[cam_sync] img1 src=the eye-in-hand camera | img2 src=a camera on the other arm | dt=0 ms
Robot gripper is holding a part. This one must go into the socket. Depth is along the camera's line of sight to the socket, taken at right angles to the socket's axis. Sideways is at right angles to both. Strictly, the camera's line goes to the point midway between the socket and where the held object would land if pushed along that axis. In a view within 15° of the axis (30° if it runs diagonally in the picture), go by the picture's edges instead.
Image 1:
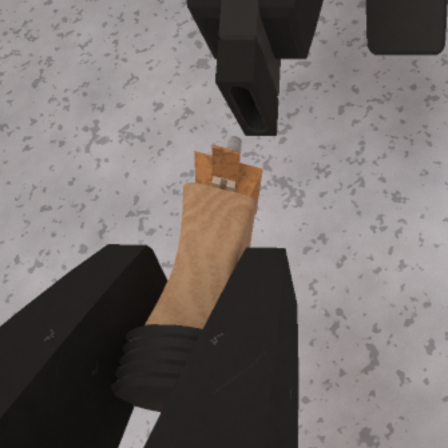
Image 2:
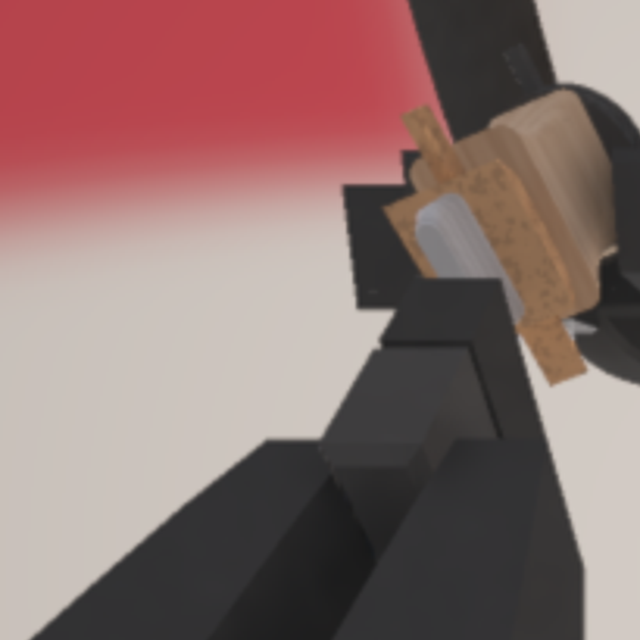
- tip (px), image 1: (234, 155)
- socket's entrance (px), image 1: (248, 111)
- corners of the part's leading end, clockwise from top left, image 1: (230, 134), (242, 138), (239, 173), (228, 170)
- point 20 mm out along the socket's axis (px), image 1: (243, 197)
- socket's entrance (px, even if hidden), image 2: (486, 366)
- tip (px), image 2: (456, 283)
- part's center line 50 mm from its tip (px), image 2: (572, 177)
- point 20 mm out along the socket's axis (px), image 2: (534, 257)
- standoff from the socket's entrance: 8.1 mm
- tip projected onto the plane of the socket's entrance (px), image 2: (431, 329)
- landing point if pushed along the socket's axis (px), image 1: (237, 122)

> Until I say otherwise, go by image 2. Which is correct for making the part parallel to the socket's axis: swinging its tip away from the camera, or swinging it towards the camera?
away

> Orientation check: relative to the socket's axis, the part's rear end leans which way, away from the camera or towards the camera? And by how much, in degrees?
away, 13 degrees

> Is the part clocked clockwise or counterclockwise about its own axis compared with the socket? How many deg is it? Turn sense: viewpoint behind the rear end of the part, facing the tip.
clockwise, 20 degrees

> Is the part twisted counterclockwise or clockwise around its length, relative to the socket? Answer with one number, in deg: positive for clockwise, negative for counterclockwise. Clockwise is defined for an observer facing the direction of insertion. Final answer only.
20

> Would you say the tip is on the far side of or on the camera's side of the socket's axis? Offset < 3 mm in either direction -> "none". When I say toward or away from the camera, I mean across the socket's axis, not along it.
none

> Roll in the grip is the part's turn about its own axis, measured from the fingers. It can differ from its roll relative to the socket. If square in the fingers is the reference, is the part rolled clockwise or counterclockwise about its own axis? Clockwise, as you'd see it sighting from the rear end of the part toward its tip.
clockwise

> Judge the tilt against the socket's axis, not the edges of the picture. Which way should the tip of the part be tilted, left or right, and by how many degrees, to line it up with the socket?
Right, 7 degrees

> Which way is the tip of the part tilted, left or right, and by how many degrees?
Left, 7 degrees

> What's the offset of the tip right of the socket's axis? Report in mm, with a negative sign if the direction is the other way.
-5.5
